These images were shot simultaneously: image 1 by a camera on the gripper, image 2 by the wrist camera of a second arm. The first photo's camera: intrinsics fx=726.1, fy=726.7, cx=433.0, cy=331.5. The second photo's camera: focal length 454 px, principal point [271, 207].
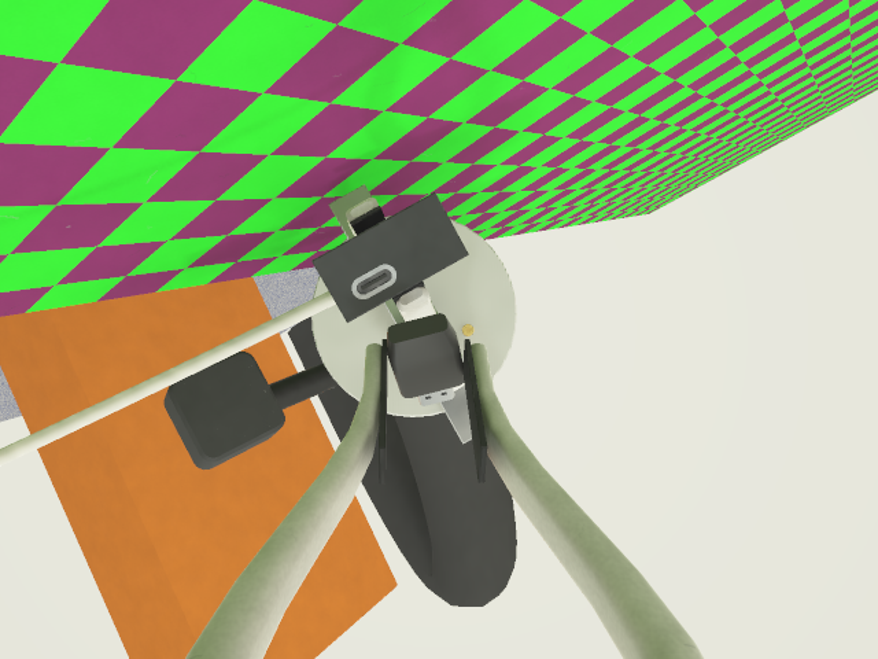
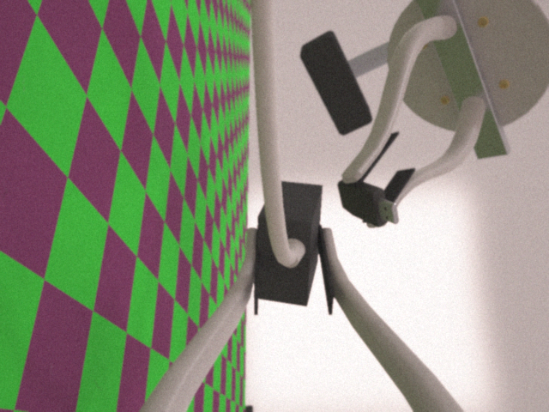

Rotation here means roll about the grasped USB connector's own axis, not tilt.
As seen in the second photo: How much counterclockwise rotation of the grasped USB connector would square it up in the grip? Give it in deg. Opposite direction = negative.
10

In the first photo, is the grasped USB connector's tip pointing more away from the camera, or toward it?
Away

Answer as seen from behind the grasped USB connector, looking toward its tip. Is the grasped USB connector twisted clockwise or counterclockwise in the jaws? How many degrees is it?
Counterclockwise, 10°

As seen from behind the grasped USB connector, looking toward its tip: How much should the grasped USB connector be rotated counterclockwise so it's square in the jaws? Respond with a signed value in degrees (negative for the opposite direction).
-10
